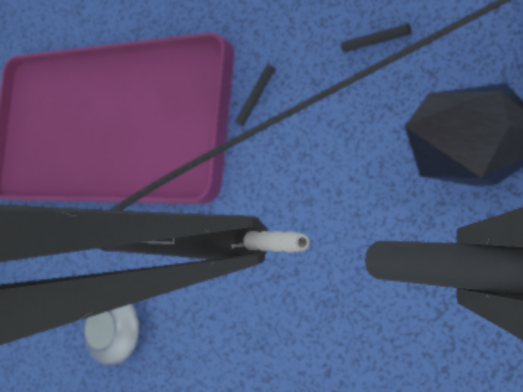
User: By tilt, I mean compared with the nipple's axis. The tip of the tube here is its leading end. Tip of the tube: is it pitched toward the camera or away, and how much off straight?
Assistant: Away, 5°

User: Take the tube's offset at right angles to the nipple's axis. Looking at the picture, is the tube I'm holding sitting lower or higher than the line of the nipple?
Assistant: lower

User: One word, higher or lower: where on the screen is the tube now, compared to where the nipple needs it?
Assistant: lower

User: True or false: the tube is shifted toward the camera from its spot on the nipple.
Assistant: False

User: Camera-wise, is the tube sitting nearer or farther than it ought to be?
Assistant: farther
